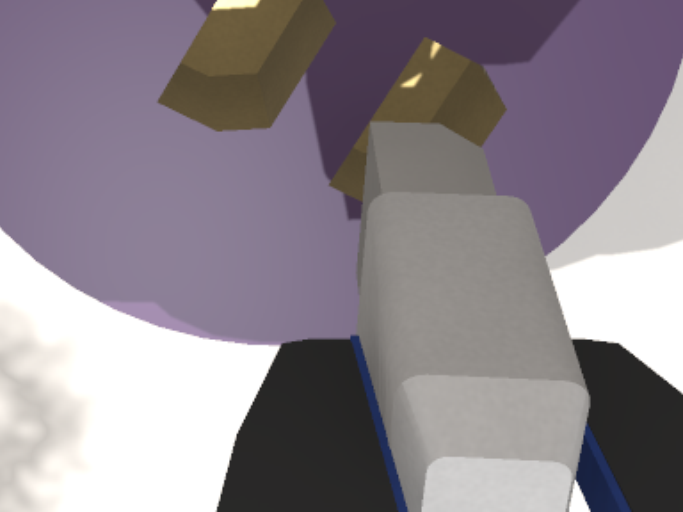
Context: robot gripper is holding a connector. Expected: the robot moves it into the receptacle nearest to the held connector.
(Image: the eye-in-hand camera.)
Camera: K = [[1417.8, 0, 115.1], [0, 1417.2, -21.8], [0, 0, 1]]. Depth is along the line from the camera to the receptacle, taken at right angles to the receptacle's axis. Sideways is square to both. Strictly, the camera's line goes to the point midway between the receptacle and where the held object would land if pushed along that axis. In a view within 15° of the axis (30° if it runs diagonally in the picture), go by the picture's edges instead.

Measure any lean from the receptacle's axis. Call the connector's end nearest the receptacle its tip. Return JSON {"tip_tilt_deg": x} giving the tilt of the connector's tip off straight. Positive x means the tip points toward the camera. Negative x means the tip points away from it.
{"tip_tilt_deg": 5}
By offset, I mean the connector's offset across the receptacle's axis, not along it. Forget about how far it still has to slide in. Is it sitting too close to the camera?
No
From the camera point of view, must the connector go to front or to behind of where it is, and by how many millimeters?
To front, 3.3 mm
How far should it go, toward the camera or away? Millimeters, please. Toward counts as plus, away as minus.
+3.3 mm
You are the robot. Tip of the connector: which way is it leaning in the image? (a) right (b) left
a
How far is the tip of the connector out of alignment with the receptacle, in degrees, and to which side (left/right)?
7 degrees, right
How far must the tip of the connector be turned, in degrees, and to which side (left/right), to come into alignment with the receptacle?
7 degrees, left
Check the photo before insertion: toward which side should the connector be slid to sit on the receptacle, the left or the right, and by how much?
The right, 3.8 mm
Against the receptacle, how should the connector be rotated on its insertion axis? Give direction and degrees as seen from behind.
Clockwise 28°
